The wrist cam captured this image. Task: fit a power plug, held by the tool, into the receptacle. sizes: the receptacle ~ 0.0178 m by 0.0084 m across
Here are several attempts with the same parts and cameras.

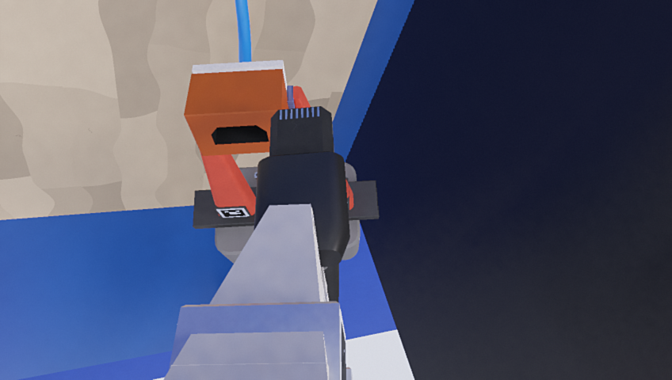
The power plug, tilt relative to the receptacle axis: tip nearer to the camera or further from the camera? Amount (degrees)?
0 degrees
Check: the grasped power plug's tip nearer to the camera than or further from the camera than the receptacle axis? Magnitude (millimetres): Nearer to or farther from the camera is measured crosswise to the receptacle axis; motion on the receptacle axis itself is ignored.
nearer, 19.0 mm
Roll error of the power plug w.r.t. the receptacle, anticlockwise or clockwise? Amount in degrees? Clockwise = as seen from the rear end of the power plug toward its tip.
anticlockwise, 2 degrees

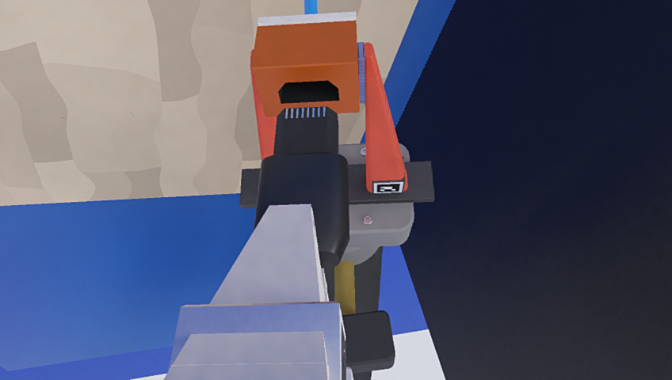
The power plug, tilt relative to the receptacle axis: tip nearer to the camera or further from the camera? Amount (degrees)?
0 degrees
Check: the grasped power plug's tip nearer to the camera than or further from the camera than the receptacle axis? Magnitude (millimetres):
0.0 mm
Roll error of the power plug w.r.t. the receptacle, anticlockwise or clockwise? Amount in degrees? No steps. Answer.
0 degrees

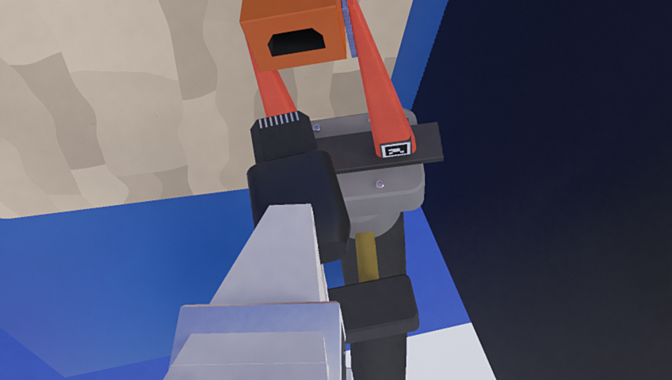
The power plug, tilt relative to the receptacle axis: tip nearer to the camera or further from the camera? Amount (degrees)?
further, 5 degrees
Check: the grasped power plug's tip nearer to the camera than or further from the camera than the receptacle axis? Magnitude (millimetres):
further, 5.4 mm
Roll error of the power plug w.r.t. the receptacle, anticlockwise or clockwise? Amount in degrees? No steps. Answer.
clockwise, 6 degrees

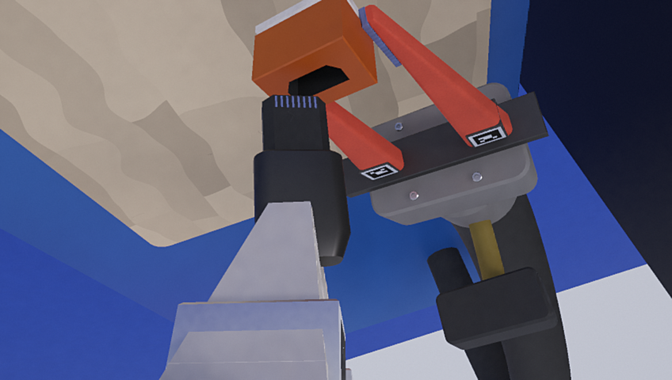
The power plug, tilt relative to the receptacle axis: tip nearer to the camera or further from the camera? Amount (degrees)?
nearer, 6 degrees
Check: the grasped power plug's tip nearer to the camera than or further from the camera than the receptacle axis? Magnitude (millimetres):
nearer, 1.1 mm
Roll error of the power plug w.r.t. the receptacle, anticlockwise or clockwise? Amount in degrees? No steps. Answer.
clockwise, 41 degrees

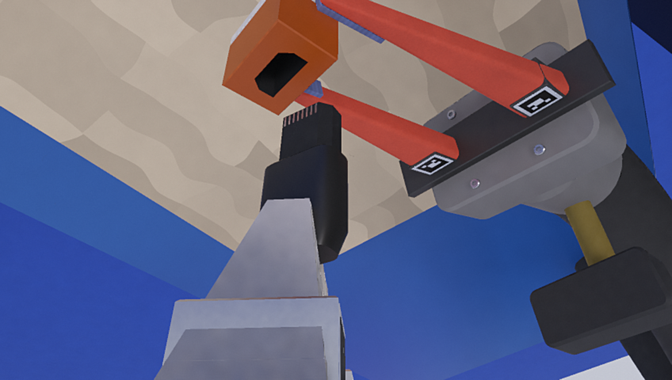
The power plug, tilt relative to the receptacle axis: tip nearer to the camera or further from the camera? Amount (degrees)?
further, 1 degree
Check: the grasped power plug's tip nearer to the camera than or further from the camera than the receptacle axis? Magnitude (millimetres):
further, 4.4 mm
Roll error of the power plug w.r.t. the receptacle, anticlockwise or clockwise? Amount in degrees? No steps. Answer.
clockwise, 18 degrees

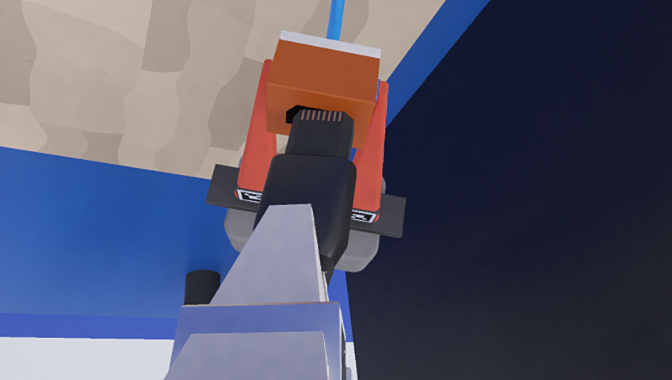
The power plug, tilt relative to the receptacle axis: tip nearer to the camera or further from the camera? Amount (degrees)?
0 degrees
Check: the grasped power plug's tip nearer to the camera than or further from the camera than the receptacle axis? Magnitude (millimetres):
nearer, 0.5 mm
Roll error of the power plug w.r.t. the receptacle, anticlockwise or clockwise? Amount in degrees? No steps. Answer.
anticlockwise, 12 degrees

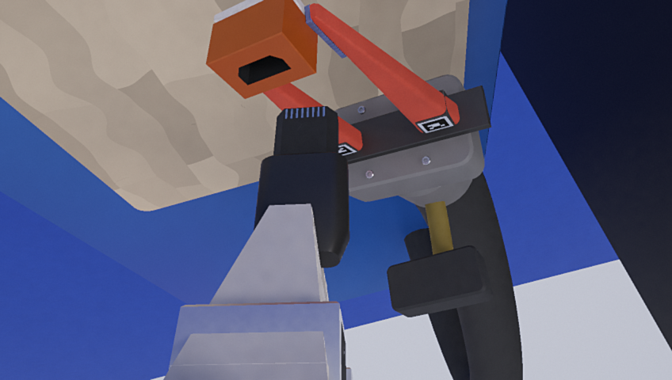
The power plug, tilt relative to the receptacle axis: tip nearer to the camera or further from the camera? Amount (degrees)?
further, 6 degrees
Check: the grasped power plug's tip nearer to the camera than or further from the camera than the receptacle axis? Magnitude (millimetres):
nearer, 12.0 mm
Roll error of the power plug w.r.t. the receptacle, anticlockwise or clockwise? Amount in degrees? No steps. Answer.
clockwise, 23 degrees

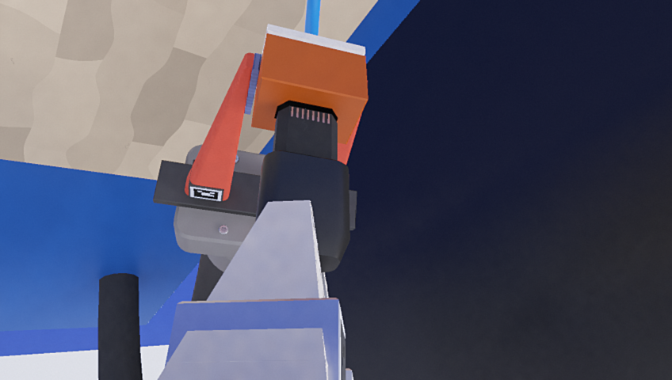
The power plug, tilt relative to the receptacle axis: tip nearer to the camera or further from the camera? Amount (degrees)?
0 degrees
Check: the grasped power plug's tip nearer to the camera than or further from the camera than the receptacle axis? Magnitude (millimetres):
0.0 mm
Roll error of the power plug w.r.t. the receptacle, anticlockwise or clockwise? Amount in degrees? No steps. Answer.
0 degrees
